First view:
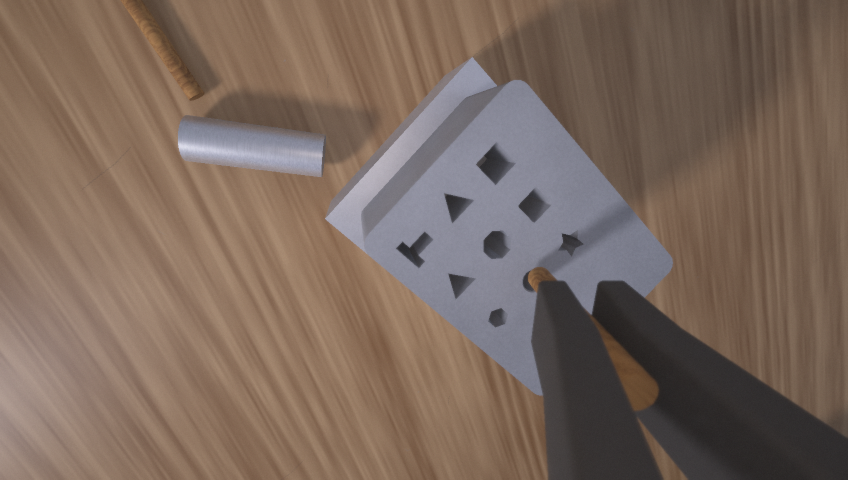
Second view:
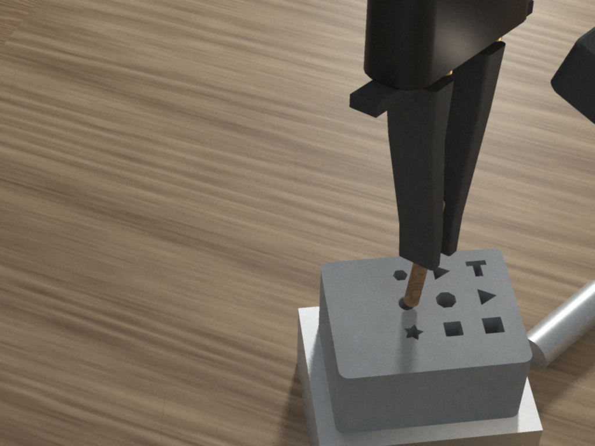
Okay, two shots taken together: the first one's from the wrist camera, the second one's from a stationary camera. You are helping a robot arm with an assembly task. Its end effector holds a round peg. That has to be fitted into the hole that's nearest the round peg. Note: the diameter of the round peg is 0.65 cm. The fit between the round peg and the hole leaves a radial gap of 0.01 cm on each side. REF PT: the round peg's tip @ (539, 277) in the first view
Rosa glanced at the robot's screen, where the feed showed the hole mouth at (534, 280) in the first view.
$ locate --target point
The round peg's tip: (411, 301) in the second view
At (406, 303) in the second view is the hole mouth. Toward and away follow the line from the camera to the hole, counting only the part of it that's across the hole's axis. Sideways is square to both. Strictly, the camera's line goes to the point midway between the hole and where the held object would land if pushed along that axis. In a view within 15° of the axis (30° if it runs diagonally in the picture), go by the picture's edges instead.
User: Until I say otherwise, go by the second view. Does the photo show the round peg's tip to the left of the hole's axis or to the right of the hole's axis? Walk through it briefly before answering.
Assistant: Leading end at (411, 301), hole at (406, 303)
Gap along the axis ≈ 2.9 mm
Pushed straight in, it lands at (410, 305)
Its miss has a component of 4.3 px right
Scale that way ≈ 2.38 px/mm
Offset = 4.3 / 2.38 = 1.8 mm
Answer: right
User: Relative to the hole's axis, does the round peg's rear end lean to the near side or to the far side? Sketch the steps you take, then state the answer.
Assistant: If it were straight, the round peg would be seen about 39° from end-on
It's seen about 48° from end-on
Its rear end leans 48 - 39 = 9° to the far side, so its leading end points to the near side
Answer: far side
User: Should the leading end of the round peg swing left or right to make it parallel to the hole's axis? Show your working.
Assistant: Leading end at (411, 301)
10 mm back along its center line: (415, 284)
If it were straight, that would be at (413, 286)
The difference has a component of 2.4 px right
At about 2.42 px/mm, that's 2.4 / 2.42 = 1.0 mm
Its rear end leans asin(1.0 / 10) = 6° that way, so its leading end points left
Answer: right
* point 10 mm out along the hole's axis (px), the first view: (550, 293)
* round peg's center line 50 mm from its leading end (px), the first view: (624, 377)
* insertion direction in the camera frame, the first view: [-0.18, -0.25, 0.95]
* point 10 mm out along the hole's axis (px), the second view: (408, 288)
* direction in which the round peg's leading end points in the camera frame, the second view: [-0.13, 0.76, 0.64]
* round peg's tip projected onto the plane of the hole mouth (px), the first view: (534, 274)
